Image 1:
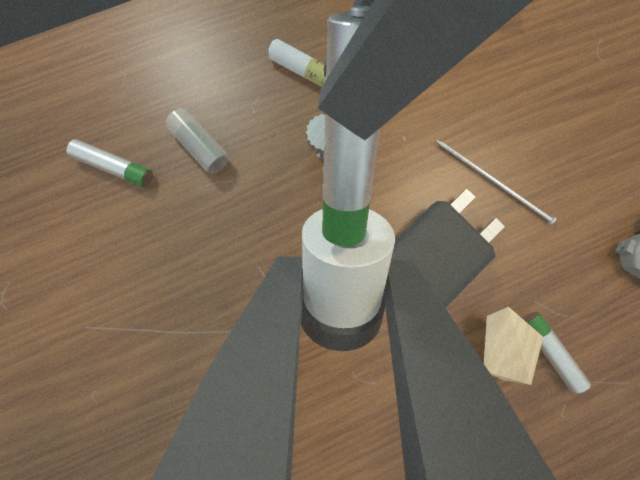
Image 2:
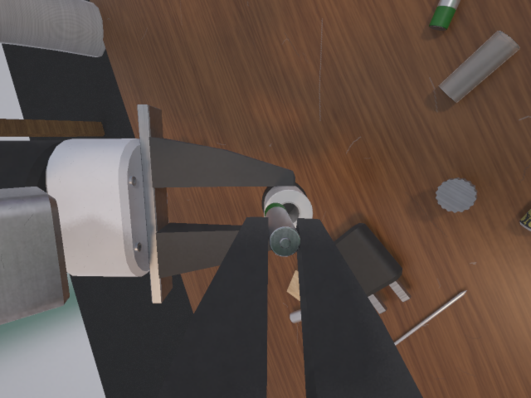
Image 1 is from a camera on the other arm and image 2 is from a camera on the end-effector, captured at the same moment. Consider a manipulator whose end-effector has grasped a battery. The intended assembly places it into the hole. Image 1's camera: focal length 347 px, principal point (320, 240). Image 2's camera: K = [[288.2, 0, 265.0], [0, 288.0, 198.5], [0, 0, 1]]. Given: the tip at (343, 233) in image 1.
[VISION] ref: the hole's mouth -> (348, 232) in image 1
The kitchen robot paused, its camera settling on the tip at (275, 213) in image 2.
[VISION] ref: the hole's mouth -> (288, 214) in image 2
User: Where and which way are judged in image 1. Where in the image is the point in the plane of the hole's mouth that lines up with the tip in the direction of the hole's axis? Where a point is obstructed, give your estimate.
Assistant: (342, 250)
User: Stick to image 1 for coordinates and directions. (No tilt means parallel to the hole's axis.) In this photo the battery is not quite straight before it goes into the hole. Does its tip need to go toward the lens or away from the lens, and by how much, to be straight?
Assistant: Away from the lens, 2°
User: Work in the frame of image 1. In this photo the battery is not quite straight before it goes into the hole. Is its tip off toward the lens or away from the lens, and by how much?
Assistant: Toward the lens, 2°
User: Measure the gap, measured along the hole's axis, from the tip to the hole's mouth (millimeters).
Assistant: 5.7
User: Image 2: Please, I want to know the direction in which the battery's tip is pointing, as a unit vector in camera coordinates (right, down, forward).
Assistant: [-0.04, -0.17, 0.98]
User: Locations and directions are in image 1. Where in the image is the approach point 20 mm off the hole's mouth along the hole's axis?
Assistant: (354, 165)
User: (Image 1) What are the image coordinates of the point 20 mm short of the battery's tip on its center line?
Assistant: (349, 156)
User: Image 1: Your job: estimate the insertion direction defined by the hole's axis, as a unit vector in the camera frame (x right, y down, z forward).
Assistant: [-0.02, 0.73, 0.68]
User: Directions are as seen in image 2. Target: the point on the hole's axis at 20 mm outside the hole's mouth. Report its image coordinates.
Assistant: (292, 224)
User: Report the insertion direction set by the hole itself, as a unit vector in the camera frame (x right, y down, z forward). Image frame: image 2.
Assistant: [0.00, -0.17, 0.99]
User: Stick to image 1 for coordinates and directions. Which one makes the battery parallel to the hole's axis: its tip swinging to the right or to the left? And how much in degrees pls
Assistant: 0°
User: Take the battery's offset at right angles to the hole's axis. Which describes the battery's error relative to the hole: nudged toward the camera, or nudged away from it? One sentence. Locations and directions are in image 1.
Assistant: It's nudged toward the camera.
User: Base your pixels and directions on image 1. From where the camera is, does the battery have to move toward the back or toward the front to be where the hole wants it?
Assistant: back
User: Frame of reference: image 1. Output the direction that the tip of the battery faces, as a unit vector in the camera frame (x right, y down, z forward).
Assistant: [-0.02, 0.76, 0.65]
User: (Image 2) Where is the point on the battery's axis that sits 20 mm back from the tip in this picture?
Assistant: (278, 223)
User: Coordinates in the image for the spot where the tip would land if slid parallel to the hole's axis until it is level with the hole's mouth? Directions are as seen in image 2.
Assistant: (274, 210)
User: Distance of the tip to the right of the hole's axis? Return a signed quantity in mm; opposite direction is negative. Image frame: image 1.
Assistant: -1.1
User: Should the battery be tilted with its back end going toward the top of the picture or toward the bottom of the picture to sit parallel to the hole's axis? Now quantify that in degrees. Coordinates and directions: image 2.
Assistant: 0°
